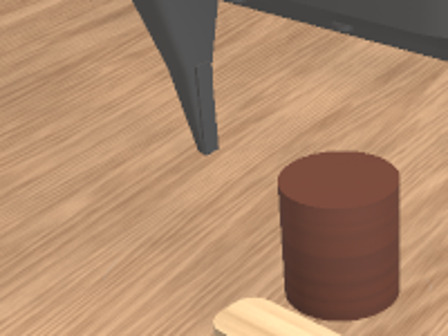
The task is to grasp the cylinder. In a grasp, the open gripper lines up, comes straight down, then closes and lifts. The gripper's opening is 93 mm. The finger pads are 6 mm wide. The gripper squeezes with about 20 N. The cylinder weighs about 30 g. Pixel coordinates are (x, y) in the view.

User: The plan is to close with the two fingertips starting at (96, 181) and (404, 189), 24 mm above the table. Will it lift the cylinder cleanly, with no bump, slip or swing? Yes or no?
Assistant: No
